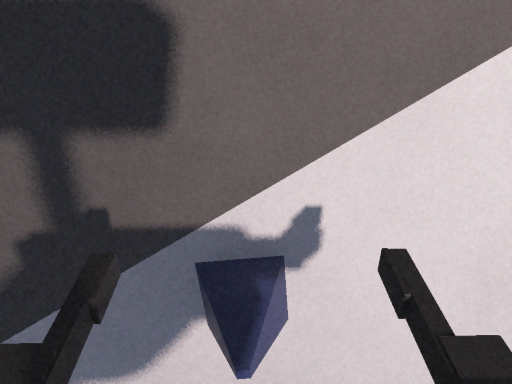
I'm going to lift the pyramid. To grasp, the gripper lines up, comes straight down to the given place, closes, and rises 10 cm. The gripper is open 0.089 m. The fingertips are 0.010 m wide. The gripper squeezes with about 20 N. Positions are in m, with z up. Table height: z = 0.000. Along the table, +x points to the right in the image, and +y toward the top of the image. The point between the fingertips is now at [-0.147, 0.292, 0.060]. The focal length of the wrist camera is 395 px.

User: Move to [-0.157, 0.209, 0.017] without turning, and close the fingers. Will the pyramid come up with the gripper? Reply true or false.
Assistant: true

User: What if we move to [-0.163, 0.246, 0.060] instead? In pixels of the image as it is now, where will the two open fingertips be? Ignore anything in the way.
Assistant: [97, 353] and [321, 349]

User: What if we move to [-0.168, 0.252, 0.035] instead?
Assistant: [103, 296] and [302, 293]

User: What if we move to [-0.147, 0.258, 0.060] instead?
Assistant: [134, 331] and [365, 327]

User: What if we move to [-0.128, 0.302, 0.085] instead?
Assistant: [154, 290] and [475, 286]

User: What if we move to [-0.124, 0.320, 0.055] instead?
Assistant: [178, 181] and [457, 178]

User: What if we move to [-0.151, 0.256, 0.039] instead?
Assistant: [137, 295] and [342, 292]
